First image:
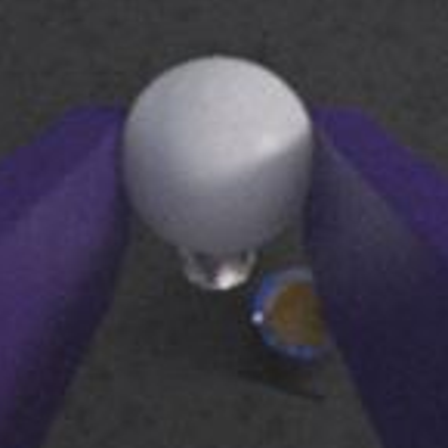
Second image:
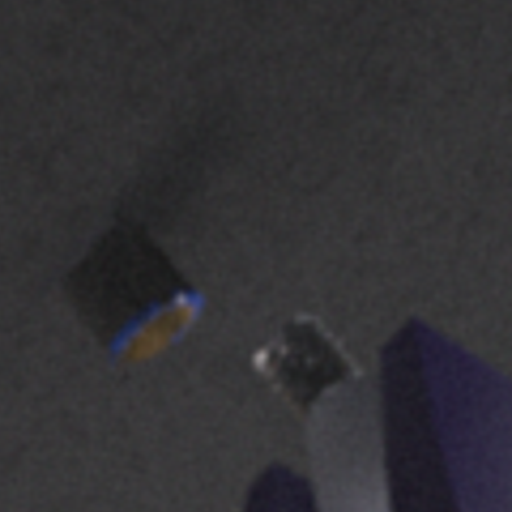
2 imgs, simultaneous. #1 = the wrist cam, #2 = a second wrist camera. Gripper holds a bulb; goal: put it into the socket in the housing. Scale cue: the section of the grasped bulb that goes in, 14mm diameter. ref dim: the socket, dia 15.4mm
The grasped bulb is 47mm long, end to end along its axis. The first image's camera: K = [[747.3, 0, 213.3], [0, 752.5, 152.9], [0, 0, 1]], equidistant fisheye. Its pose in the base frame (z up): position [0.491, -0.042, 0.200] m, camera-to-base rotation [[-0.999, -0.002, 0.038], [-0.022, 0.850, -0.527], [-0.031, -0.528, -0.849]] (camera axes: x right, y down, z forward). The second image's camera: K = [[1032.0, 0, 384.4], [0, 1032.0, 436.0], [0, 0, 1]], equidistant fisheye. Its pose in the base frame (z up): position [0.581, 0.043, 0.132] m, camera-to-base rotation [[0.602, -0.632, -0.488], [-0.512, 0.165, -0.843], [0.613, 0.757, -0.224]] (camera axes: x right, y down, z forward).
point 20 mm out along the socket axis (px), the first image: [313, 264]
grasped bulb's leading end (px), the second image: [284, 338]
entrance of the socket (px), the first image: [302, 311]
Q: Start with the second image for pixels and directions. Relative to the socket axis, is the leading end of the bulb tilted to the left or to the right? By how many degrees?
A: left, 0.2°
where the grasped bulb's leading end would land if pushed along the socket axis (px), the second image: [220, 262]
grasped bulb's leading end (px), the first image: [216, 258]
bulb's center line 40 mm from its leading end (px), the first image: [217, 121]
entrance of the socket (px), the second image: [160, 332]
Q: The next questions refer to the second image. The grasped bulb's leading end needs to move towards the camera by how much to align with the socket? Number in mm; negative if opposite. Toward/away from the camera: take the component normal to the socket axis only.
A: -8
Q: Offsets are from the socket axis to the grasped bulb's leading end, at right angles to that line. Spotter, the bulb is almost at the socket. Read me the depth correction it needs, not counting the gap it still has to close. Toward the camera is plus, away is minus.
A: -8 mm
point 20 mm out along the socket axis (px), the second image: [226, 415]
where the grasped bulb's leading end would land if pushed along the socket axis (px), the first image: [216, 301]
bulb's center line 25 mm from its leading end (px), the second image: [378, 448]
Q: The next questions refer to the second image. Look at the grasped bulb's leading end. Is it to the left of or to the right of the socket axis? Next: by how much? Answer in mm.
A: right, 16 mm
